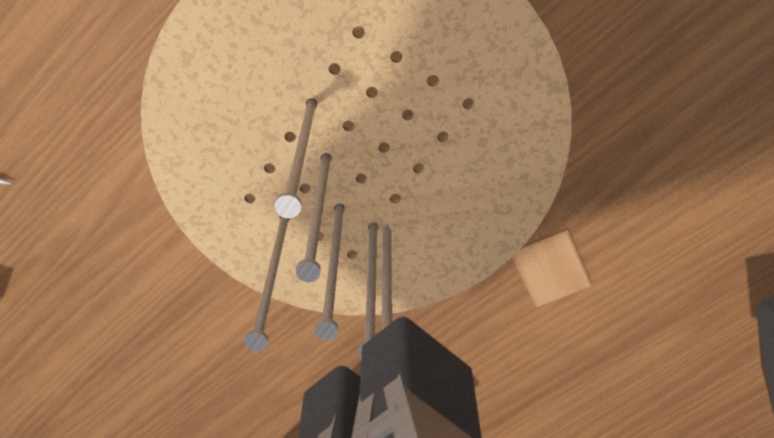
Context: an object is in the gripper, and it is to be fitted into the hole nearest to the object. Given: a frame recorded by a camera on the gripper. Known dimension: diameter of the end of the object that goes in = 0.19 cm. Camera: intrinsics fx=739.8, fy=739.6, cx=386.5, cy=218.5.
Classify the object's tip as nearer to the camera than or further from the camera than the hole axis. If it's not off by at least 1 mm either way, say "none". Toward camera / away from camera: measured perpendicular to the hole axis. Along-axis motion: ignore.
none

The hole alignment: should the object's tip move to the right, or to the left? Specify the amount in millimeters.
1.9 mm right

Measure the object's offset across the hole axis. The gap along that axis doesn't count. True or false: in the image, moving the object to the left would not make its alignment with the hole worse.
False
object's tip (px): (387, 224)
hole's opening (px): (395, 198)
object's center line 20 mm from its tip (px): (387, 279)
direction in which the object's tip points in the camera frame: [0.00, -0.51, 0.86]
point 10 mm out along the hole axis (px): (395, 221)
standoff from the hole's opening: 10.8 mm
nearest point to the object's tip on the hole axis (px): (395, 223)
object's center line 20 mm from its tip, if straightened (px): (387, 279)
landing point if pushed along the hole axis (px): (387, 199)
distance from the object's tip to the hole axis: 1.9 mm
